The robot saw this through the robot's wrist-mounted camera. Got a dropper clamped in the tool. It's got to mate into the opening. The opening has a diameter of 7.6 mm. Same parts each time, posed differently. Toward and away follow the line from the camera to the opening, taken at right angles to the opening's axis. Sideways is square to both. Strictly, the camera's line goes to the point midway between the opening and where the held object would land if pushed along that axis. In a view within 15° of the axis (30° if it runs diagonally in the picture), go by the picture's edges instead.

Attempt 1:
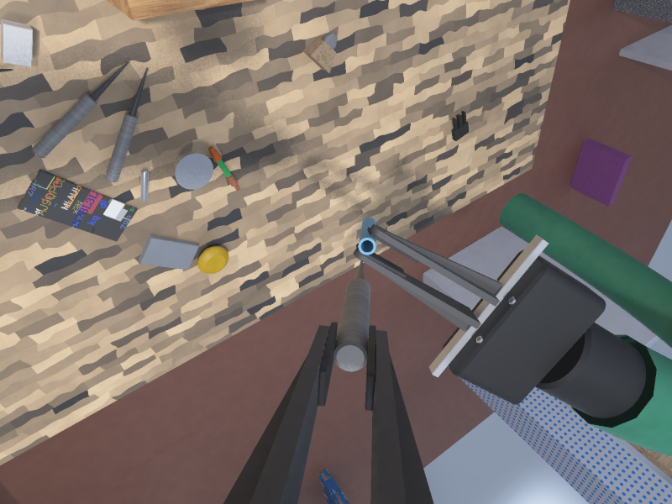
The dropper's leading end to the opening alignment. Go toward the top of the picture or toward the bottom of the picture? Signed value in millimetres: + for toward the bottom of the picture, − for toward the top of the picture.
-2
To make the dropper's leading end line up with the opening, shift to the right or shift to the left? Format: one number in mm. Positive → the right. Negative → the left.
2
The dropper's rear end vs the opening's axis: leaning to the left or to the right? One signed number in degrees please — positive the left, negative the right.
0
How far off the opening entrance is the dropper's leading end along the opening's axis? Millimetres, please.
Hard to tell from nearly end-on: about 24 to 54 mm. A side view would help.

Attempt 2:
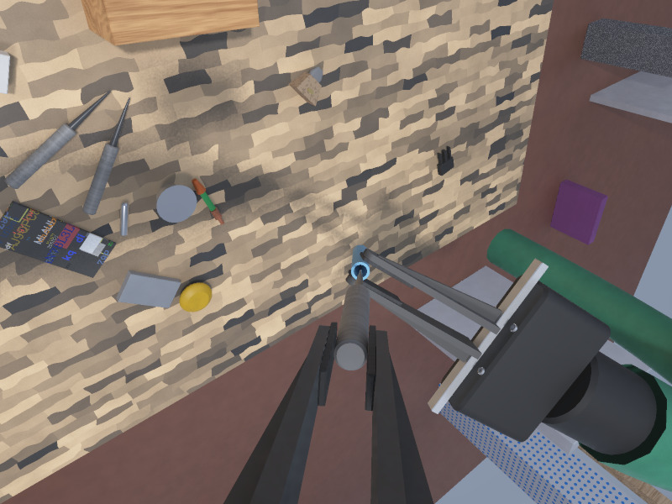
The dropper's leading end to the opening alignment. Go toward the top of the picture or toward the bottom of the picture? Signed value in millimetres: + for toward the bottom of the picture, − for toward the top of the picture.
2
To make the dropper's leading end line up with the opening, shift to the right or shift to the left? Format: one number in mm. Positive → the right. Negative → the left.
0
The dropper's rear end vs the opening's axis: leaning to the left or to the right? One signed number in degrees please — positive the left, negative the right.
2
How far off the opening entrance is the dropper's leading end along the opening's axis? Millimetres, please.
Hard to tell from nearly end-on: about 5 to 33 mm. A side view would help.

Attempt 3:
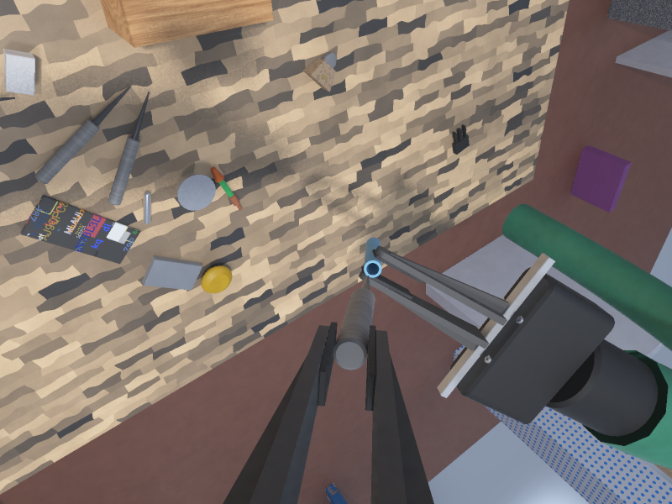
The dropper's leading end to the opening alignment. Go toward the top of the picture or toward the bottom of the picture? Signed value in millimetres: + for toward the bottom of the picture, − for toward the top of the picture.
2
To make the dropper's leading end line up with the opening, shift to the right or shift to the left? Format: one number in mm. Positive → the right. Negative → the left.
2
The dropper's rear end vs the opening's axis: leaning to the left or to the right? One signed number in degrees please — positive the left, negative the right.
2
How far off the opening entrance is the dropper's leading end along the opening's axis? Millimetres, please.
Hard to tell from nearly end-on: about 20 to 49 mm. A side view would help.

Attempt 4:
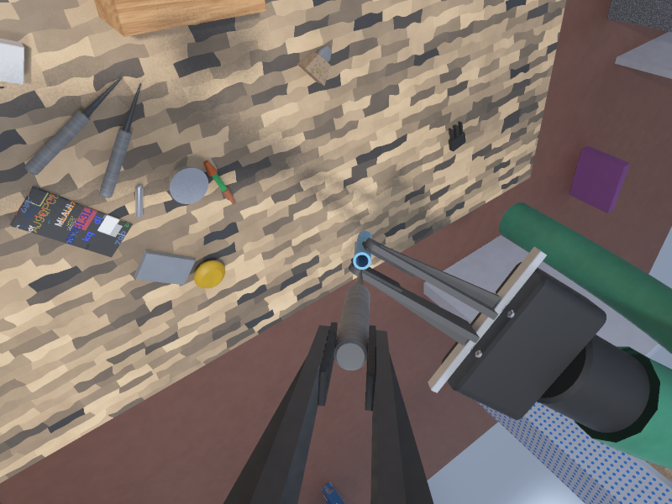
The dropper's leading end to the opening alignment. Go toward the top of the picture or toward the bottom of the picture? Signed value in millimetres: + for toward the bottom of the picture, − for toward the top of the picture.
0
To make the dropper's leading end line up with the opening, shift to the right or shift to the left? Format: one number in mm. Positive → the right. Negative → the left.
0
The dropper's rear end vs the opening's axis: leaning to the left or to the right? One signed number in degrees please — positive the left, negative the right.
0
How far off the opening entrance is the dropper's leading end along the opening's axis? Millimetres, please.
Hard to tell from nearly end-on: about 17 to 46 mm. A side view would help.

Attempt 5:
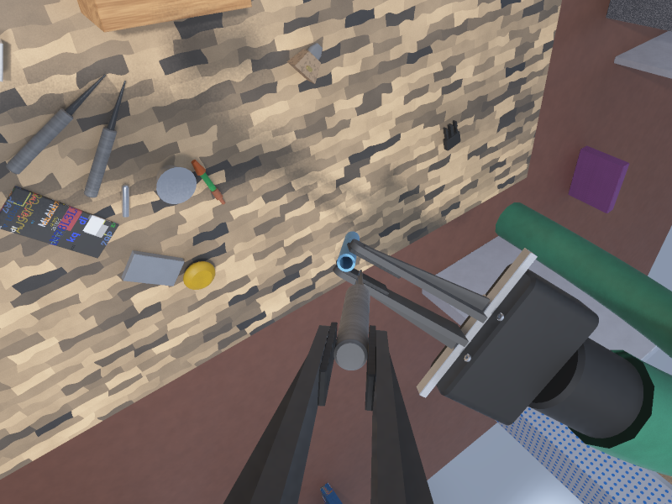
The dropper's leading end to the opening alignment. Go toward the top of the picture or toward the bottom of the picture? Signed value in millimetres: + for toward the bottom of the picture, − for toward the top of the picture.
-1
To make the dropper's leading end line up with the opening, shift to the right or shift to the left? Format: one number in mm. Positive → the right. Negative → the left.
-9
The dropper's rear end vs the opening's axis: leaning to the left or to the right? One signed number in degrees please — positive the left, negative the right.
0
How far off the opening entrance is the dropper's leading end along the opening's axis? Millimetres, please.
Hard to tell from nearly end-on: about 9 to 37 mm. A side view would help.

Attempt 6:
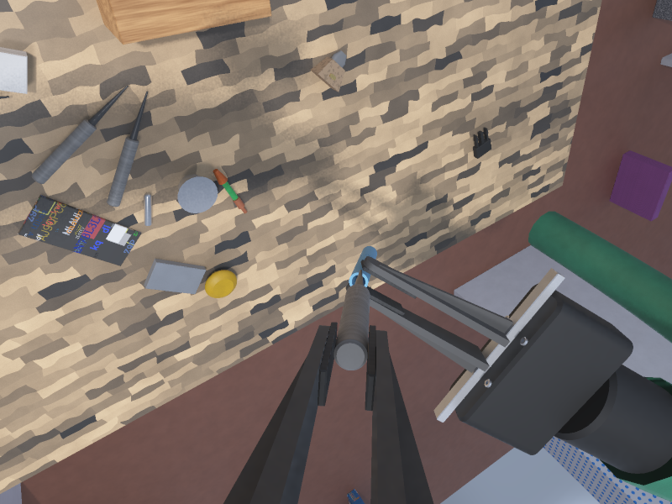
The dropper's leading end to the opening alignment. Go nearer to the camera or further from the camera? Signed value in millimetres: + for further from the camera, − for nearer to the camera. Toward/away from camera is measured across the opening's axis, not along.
6
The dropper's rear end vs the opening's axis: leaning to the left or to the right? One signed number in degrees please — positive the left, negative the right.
-4
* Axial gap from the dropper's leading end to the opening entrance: 0 mm

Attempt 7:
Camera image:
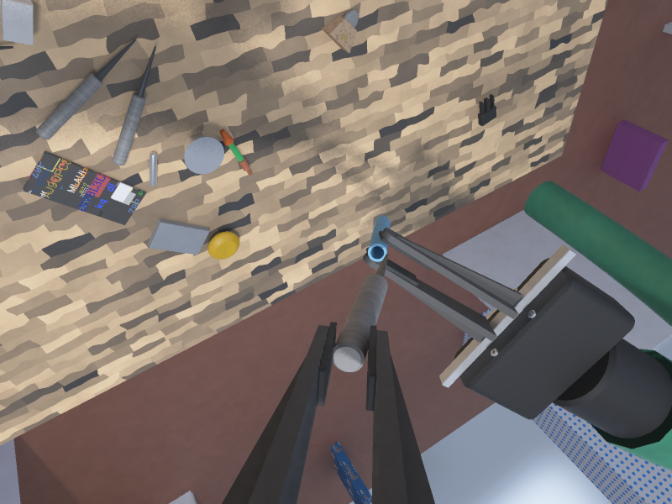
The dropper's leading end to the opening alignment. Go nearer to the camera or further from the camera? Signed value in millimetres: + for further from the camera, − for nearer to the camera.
3
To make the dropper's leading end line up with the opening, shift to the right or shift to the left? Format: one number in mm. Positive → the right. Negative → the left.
-5
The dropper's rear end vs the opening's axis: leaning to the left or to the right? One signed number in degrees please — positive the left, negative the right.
5
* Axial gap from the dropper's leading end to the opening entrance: 10 mm

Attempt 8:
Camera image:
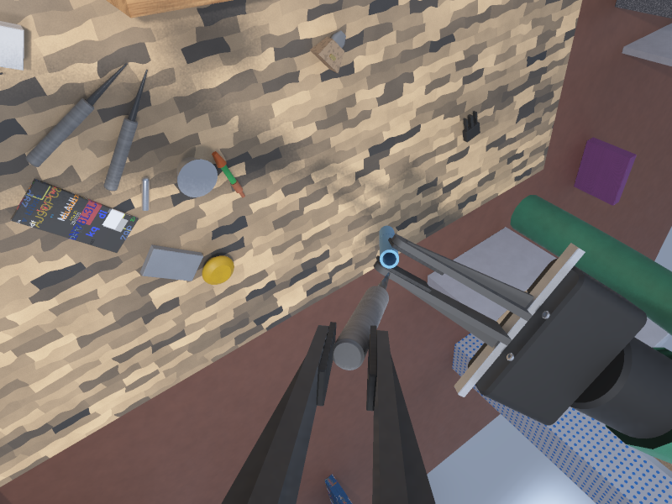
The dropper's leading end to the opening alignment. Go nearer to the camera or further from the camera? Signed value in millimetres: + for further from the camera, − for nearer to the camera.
-6
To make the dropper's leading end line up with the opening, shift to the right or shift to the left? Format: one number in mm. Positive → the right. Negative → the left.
1
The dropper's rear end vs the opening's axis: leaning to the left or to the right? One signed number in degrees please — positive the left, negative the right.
9
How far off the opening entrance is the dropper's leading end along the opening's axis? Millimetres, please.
Hard to tell from nearly end-on: about 2 to 29 mm. A side view would help.
